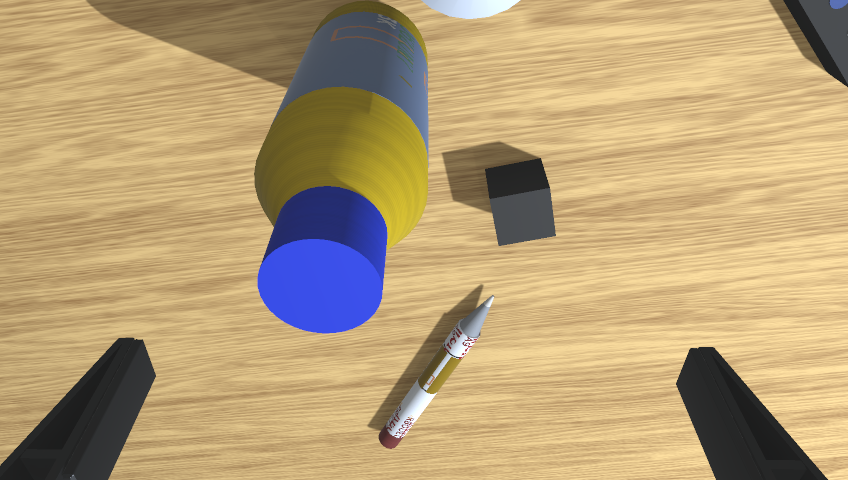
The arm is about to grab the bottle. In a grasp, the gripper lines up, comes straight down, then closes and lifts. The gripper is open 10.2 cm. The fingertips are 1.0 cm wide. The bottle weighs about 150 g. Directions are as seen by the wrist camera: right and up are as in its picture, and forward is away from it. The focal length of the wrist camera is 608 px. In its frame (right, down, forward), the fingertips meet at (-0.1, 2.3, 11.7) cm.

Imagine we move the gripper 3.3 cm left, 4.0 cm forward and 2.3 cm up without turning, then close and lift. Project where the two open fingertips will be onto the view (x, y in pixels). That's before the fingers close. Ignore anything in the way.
(93, 239) and (490, 246)

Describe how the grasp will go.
It's held firmly, and lifts cleanly.

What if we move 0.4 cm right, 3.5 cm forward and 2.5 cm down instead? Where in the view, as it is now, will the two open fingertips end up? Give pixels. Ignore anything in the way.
(231, 431) and (638, 437)

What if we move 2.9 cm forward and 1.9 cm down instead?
(204, 415) and (631, 421)

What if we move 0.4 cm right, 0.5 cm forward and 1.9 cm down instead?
(182, 448) and (693, 456)

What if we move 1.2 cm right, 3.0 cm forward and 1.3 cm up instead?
(258, 277) and (679, 284)
